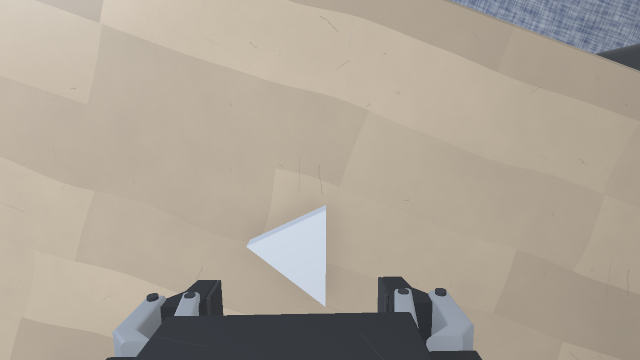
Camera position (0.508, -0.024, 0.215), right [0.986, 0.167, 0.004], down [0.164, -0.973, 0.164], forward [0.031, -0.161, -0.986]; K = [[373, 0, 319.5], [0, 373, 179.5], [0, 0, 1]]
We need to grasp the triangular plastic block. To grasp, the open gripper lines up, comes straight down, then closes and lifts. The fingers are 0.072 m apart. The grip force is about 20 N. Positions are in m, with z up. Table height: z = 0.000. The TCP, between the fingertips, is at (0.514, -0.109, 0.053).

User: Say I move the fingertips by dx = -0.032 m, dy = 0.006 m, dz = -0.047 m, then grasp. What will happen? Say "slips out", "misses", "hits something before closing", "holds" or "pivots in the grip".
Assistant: hits something before closing
